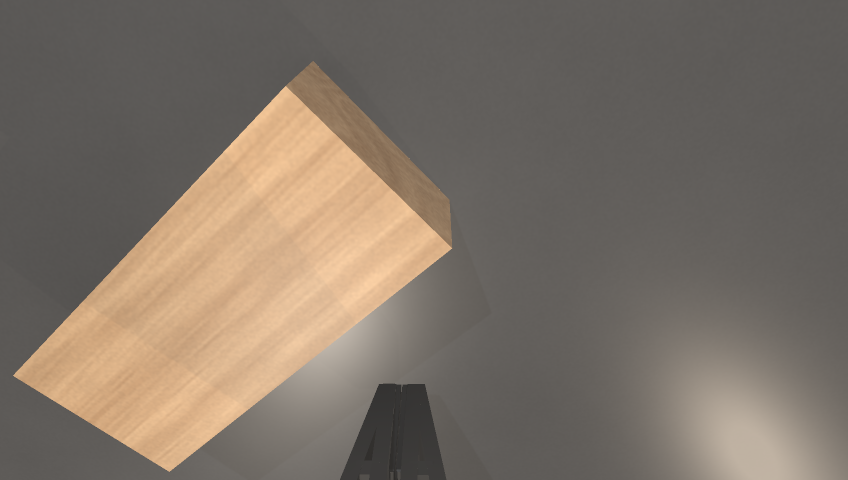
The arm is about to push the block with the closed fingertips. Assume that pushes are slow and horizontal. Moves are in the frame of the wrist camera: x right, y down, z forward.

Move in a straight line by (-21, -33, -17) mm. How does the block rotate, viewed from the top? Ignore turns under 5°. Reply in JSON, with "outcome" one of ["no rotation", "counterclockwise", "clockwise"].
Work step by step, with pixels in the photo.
The push goes from (403, 410) to (294, 270).
In the photo, it goes mostly up.
The center of mass is at (234, 286). Projected to the push's height, it's at (238, 278).
The push's line passes right of the center of mass.
Pushing up, right of the center of mass, turns it counterclockwise.
Answer: {"outcome": "counterclockwise"}
